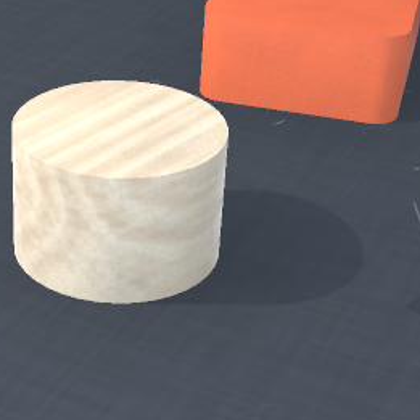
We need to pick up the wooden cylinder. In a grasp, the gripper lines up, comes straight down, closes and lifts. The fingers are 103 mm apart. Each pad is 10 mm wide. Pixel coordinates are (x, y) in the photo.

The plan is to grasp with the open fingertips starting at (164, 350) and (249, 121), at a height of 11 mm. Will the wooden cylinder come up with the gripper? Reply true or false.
false
